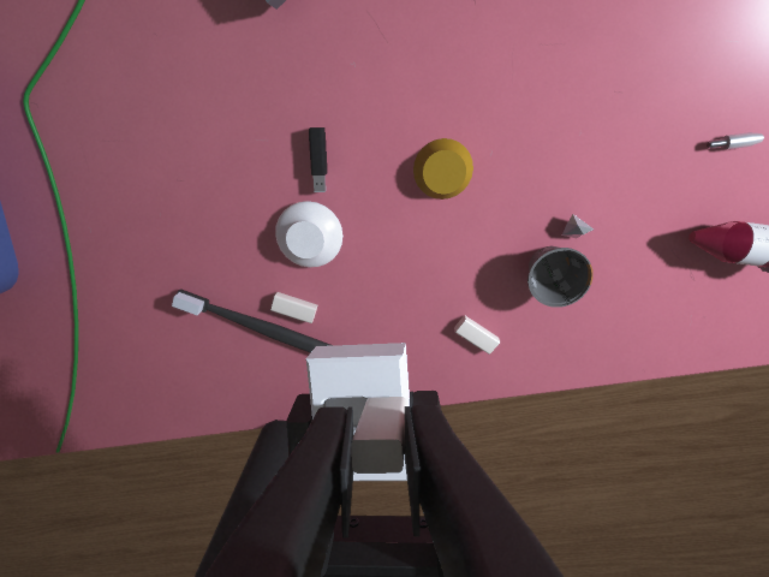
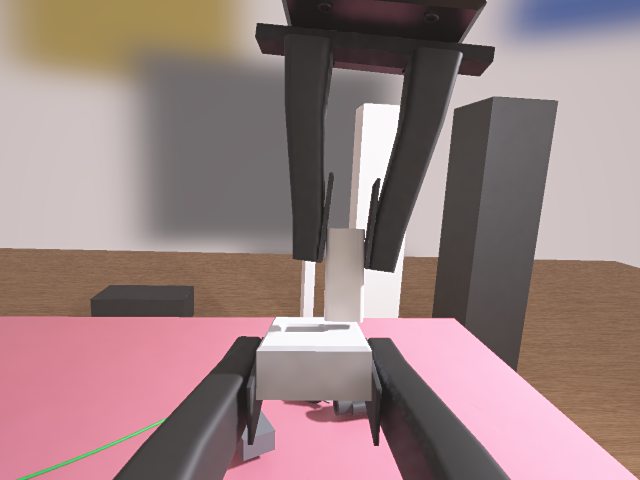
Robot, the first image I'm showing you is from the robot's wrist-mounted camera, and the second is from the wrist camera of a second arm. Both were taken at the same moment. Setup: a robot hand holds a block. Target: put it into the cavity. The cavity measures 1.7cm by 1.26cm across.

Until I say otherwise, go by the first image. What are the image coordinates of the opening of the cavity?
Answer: (346, 415)

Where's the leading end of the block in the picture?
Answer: (387, 410)

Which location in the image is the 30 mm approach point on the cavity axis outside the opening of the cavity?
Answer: (327, 461)

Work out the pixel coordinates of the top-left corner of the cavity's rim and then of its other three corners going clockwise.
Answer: (321, 399), (368, 398), (371, 431), (324, 432)

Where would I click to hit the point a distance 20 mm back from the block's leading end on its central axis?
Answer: (381, 435)

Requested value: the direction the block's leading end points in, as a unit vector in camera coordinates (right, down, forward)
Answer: [0.10, -0.11, 0.99]

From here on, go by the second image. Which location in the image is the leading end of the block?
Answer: (343, 320)

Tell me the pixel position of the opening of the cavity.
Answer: (302, 327)

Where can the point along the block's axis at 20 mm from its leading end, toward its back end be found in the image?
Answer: (344, 266)

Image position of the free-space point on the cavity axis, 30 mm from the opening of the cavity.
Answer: (303, 245)

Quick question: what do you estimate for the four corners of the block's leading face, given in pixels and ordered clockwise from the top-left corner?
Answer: (323, 318), (360, 319), (363, 322), (324, 321)

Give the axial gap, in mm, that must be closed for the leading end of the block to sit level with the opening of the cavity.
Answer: 2 mm

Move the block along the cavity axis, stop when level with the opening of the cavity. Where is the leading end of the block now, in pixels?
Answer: (343, 326)

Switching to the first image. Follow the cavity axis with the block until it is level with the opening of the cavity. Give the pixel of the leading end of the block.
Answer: (387, 407)

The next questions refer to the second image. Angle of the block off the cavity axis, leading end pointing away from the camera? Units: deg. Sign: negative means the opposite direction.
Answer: -4

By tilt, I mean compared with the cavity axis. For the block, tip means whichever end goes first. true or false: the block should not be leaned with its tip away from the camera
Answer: false

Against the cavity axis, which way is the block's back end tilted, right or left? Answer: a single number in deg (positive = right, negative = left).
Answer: 1

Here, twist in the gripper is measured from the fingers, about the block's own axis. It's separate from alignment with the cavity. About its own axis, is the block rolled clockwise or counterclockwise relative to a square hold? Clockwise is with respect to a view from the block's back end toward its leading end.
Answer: Counterclockwise

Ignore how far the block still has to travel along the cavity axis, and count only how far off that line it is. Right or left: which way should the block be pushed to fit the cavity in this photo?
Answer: It should be pushed to the left.

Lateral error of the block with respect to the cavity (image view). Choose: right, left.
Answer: Right

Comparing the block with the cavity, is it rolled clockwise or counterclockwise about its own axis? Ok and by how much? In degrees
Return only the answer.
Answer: 0 degrees

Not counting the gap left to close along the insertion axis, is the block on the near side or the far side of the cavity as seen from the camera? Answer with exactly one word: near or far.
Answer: far

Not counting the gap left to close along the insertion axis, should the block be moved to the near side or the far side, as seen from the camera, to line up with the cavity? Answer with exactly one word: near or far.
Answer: near

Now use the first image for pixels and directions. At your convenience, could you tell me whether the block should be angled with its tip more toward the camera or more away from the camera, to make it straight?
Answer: Toward

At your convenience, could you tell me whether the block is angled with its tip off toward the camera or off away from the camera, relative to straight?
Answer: Away
